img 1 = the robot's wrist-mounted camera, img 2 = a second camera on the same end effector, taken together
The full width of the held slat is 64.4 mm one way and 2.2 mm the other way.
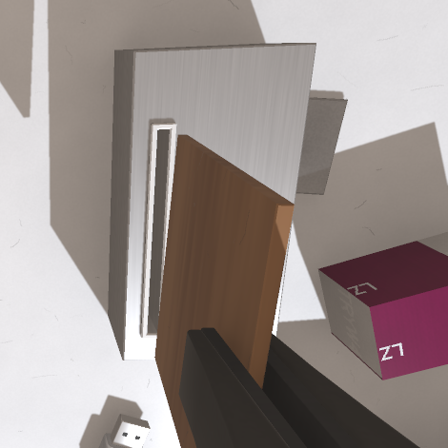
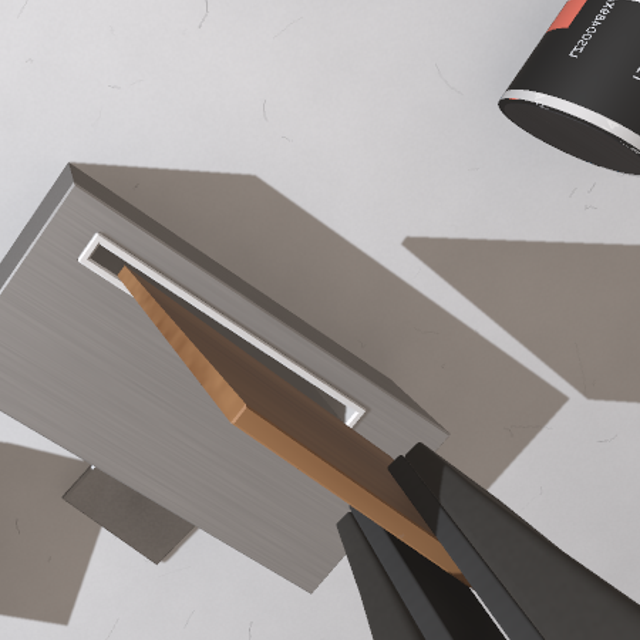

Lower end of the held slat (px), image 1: (169, 253)
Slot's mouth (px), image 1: (158, 238)
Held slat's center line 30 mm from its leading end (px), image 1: (197, 305)
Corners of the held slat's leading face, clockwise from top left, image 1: (177, 136), (186, 136), (162, 356), (154, 355)
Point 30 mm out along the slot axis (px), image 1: (190, 283)
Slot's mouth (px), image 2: (228, 338)
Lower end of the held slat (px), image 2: (259, 369)
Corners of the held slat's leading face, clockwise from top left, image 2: (127, 266), (386, 453), (379, 462), (119, 277)
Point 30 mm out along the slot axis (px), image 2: (272, 404)
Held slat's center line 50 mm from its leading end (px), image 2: (409, 513)
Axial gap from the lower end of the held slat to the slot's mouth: 15.4 mm
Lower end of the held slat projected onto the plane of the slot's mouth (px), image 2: (237, 339)
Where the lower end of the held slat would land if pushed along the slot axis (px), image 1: (154, 232)
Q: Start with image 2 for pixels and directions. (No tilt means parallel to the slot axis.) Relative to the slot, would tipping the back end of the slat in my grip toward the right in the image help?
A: No
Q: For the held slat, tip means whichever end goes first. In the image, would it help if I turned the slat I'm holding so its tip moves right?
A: Yes
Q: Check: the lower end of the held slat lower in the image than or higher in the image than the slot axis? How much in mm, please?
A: Lower, 0.1 mm
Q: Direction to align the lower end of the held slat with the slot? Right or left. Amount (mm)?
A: Left, 2.0 mm
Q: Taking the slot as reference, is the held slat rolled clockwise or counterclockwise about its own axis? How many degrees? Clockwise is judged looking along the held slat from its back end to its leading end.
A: Clockwise, 3°
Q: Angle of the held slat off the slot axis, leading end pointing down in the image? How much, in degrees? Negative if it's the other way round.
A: +4
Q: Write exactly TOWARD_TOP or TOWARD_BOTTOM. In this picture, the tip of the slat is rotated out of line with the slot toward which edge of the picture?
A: TOWARD_BOTTOM
